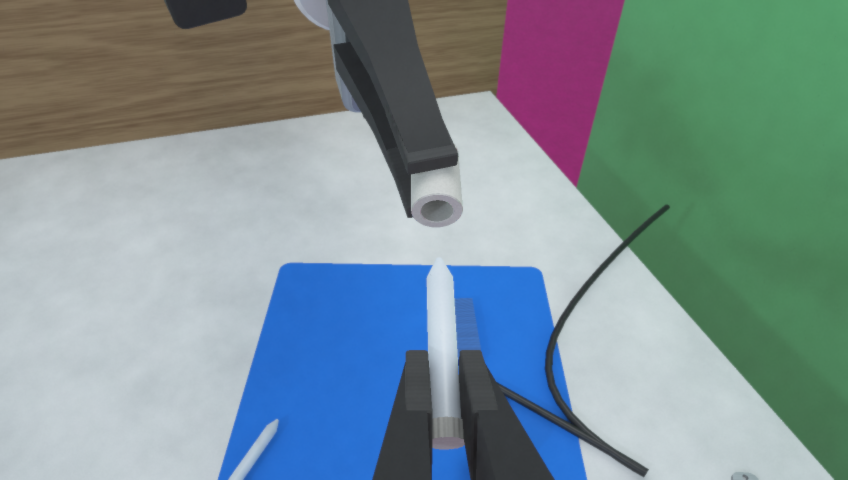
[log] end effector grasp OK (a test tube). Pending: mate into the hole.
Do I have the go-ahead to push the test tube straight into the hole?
Yes. It's lined up and straight, so guide it straight in.
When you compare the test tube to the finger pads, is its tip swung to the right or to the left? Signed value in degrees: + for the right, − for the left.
0
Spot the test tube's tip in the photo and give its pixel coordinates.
(439, 259)
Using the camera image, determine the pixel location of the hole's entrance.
(437, 211)
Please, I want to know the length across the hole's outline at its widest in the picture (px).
32 px
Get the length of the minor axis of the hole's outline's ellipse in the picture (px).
21 px
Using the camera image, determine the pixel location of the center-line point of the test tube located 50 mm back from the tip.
(444, 404)
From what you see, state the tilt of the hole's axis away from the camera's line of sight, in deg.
49 degrees
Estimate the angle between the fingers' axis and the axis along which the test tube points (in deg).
40 degrees
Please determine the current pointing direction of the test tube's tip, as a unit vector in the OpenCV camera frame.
[-0.01, -0.79, 0.61]
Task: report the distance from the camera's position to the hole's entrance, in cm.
19.1 cm
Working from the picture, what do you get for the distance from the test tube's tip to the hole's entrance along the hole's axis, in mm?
21.2 mm
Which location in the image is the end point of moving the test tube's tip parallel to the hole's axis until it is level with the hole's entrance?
(437, 211)
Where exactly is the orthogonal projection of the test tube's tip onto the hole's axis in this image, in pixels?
(439, 259)
